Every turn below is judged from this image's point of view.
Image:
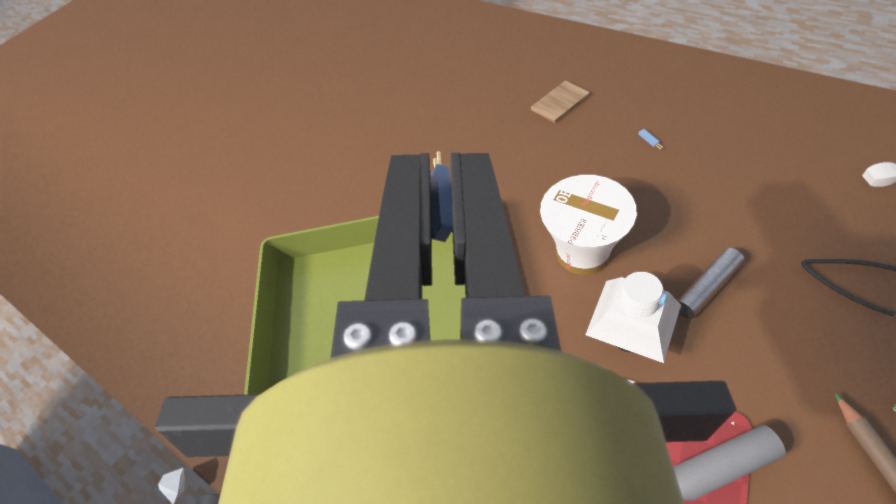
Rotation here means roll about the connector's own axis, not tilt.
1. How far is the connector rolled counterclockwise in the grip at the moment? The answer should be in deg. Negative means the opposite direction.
-22
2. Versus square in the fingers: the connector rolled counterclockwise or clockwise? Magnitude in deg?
22° clockwise
